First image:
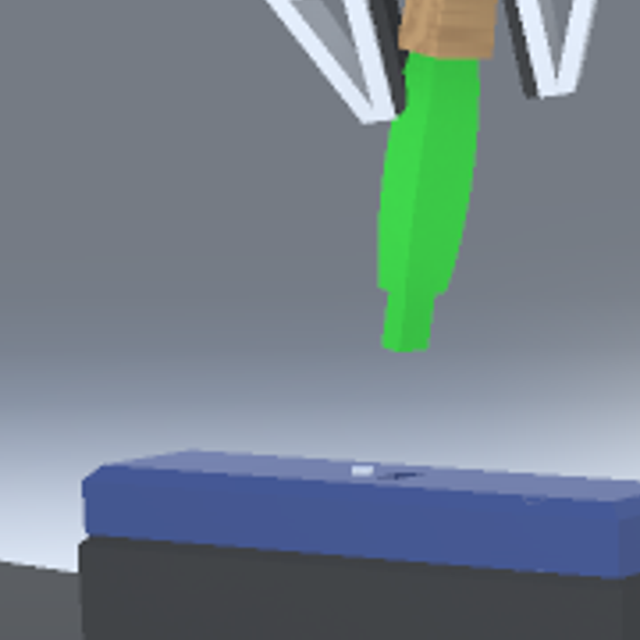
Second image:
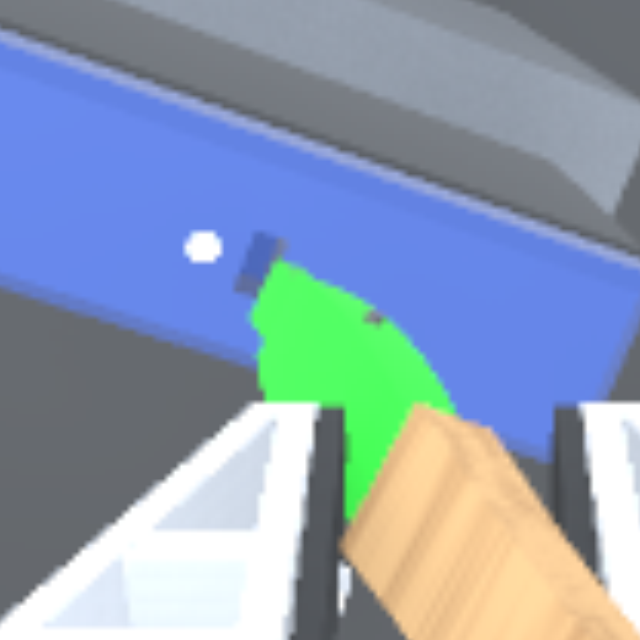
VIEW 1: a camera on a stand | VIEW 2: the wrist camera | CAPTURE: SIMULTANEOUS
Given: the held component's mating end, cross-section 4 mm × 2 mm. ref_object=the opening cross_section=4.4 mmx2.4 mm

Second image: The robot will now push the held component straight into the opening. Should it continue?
Not yet. Tilt the held component's rear end 10° left and 7° closer to the camera, pivoting on its tip. Turn it 6° counterclockwise, as seen from its rear end. Shift the held component 1 mm left and 1 mm farther from the camera. Then push it straight in.

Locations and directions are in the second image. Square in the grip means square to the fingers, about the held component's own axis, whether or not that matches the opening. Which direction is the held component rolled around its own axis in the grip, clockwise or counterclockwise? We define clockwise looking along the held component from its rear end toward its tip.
clockwise
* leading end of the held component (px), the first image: (404, 348)
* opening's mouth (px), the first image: (400, 475)
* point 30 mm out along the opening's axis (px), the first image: (388, 132)
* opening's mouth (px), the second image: (260, 266)
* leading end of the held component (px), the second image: (277, 292)
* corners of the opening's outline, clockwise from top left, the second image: (255, 230), (289, 241), (266, 301), (232, 290)
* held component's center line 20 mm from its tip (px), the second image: (376, 432)
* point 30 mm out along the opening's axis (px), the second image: (289, 423)
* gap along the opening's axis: 11 mm
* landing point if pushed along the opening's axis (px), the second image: (267, 245)
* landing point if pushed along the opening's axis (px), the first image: (408, 473)

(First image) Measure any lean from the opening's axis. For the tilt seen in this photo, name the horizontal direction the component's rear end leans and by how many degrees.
Right, 9°

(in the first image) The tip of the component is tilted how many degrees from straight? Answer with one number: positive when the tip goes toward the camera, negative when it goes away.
-7°
